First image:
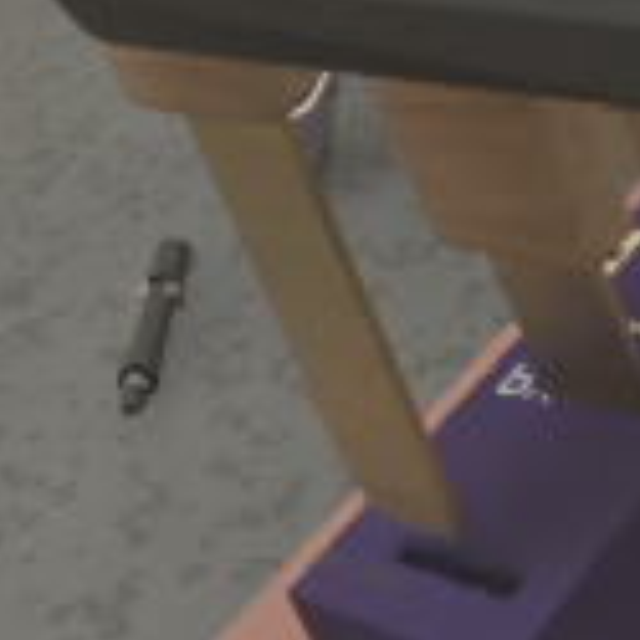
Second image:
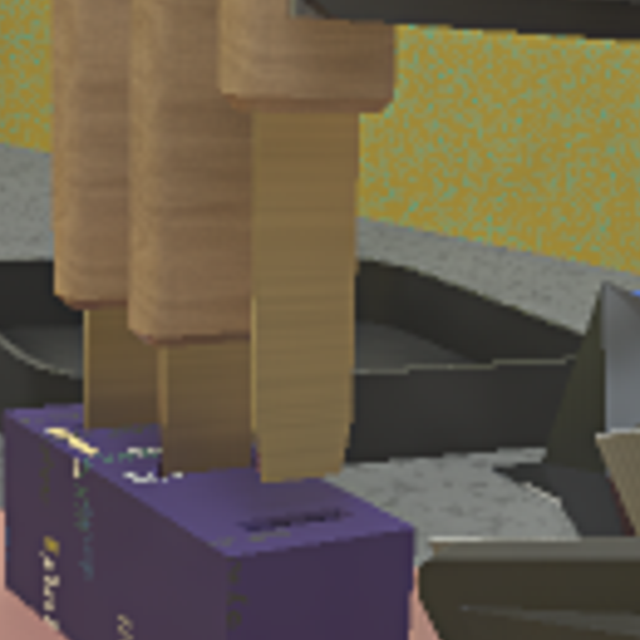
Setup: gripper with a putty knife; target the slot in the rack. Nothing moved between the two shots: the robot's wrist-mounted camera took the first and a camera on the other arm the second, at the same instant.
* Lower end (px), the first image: [416, 525]
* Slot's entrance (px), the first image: [453, 565]
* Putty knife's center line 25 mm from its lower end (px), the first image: [323, 316]
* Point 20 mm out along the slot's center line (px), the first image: [379, 406]
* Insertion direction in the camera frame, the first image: [0.41, 0.86, 0.30]
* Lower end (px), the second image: [301, 478]
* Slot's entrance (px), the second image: [295, 519]
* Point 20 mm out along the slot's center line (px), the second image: [301, 379]
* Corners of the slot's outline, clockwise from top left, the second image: [242, 523], [338, 510], [347, 515], [250, 529]
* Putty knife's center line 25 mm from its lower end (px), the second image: [304, 296]
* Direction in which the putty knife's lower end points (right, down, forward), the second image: [-0.06, 0.95, 0.30]
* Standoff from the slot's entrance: 6.5 mm
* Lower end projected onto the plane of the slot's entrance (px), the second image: [299, 523]
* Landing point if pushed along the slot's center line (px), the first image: [440, 575]
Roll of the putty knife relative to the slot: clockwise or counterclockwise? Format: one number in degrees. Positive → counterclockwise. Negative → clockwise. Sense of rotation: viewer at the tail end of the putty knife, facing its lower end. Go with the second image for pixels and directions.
-3.0
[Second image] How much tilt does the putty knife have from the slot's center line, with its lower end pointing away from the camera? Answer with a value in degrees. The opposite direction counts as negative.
-1.3
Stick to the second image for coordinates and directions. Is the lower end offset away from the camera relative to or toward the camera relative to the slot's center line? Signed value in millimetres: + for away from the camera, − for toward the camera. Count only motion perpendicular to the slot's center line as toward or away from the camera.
-1.7
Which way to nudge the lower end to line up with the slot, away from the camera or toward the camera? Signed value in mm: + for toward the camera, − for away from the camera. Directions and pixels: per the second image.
-1.7
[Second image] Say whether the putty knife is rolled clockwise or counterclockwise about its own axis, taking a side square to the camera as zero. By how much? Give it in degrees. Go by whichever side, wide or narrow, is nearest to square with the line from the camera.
27.8 degrees counterclockwise
